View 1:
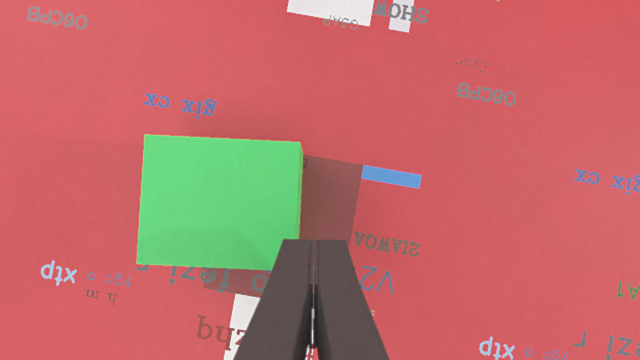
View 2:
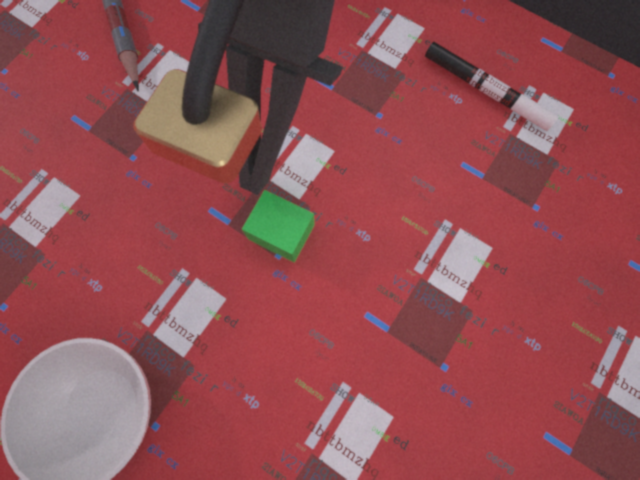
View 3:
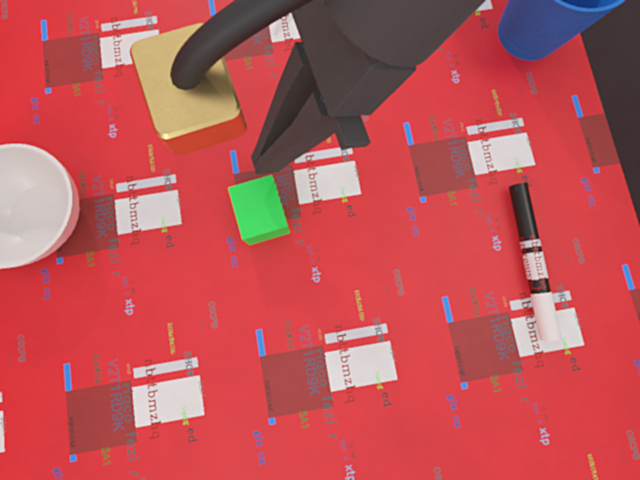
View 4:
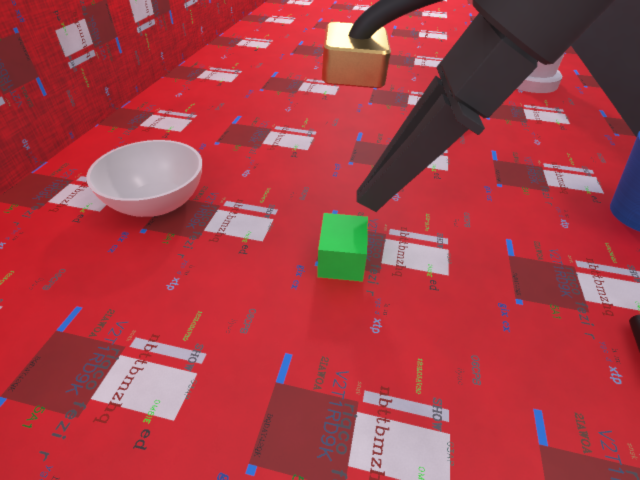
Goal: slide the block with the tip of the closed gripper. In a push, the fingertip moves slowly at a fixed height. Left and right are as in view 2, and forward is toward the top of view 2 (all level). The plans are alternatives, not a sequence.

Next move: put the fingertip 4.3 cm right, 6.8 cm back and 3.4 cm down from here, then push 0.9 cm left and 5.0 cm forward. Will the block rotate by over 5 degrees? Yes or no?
Yes

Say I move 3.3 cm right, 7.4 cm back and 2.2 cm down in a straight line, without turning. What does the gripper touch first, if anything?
The block

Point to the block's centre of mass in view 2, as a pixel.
(279, 227)

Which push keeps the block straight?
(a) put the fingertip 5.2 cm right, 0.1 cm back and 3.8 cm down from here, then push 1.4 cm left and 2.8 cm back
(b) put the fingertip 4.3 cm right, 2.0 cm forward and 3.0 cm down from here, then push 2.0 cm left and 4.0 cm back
(b)

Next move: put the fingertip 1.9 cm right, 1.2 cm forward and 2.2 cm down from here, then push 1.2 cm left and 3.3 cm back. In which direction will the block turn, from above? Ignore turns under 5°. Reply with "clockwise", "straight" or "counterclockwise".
counterclockwise

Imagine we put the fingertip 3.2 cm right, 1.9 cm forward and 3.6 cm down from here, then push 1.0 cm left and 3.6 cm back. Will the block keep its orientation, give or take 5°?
Yes.

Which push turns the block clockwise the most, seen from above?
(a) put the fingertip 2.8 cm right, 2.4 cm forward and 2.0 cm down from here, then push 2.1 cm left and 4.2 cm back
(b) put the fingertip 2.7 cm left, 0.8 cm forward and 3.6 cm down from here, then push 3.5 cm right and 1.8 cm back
(b)

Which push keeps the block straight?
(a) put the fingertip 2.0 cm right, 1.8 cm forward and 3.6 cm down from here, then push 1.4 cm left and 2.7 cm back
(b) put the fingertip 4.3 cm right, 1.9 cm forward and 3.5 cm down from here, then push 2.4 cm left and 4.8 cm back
(b)
